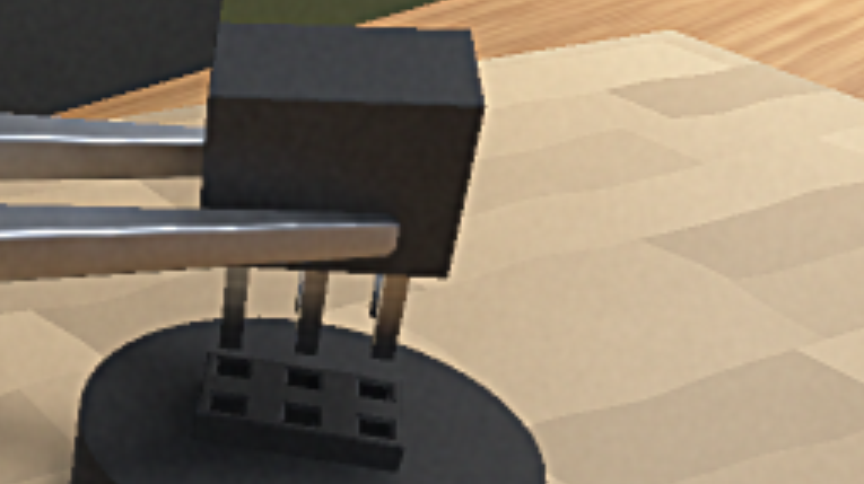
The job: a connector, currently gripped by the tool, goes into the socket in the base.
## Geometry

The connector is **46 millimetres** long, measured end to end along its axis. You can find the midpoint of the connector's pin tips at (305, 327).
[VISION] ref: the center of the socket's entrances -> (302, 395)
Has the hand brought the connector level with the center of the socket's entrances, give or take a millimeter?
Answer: no

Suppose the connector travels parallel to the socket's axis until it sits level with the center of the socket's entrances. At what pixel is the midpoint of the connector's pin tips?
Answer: (294, 378)

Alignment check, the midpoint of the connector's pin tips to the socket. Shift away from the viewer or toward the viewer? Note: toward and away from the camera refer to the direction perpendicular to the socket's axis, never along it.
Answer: toward

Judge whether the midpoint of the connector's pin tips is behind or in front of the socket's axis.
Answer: behind

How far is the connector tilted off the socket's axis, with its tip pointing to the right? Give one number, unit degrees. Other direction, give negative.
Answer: 4

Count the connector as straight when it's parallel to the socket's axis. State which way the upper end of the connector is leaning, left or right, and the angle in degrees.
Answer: Left, 4 degrees

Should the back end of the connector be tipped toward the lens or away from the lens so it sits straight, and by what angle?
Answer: Away from the lens, 7°

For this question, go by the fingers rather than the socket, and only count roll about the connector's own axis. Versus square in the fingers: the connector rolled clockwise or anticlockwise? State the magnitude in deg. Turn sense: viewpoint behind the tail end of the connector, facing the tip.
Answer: clockwise, 6 degrees
